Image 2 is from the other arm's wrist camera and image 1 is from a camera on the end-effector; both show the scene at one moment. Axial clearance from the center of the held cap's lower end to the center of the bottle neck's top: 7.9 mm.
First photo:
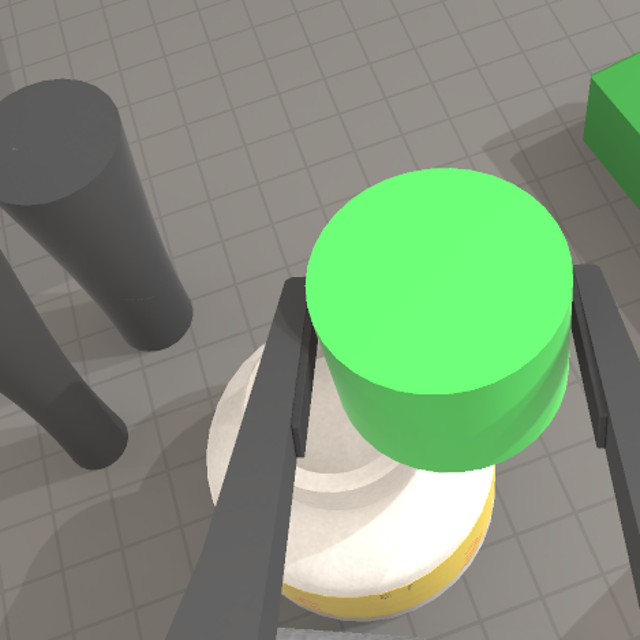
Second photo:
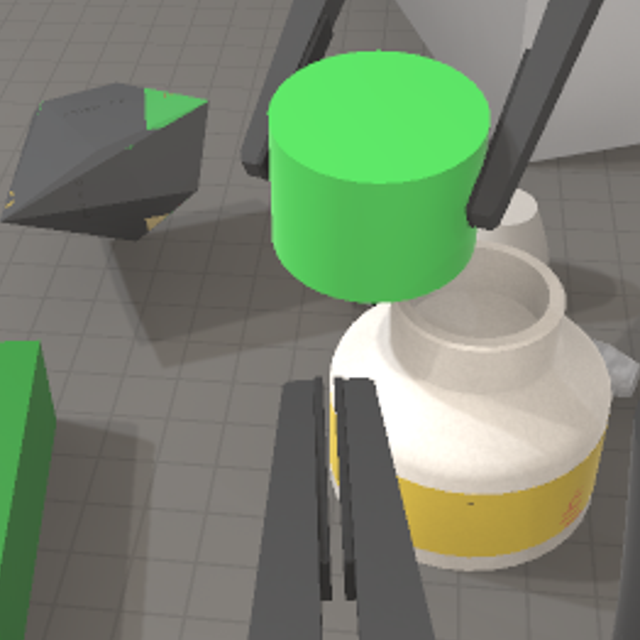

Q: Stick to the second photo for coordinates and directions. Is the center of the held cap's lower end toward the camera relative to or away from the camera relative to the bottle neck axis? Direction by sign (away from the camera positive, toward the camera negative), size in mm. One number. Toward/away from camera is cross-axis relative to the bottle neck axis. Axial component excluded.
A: 4.2
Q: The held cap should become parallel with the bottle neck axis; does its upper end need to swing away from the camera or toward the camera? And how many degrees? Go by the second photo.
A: Away, 4°
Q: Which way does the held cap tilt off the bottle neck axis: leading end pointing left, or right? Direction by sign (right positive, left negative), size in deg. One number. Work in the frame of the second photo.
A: -1
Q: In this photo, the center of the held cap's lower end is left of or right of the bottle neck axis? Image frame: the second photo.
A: Left
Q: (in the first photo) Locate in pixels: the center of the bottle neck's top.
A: (333, 398)
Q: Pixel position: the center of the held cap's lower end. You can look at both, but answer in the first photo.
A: (450, 363)
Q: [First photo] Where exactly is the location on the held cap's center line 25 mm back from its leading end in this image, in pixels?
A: (436, 273)
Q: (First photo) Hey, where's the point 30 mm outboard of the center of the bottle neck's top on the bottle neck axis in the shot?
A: (303, 313)
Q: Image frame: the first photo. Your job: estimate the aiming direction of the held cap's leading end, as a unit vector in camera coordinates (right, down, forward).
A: [0.14, 0.57, 0.81]
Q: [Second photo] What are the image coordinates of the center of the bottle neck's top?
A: (477, 291)
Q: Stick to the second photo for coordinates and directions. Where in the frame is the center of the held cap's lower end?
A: (373, 233)
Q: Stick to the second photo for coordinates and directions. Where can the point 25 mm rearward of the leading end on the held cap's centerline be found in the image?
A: (378, 113)
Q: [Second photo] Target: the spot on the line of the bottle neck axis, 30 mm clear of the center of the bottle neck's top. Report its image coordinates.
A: (493, 141)
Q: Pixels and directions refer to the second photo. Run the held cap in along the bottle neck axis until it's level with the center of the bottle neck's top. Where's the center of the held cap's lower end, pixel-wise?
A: (372, 269)
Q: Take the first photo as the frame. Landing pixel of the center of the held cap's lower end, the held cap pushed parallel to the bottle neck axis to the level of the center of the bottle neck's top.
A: (452, 383)
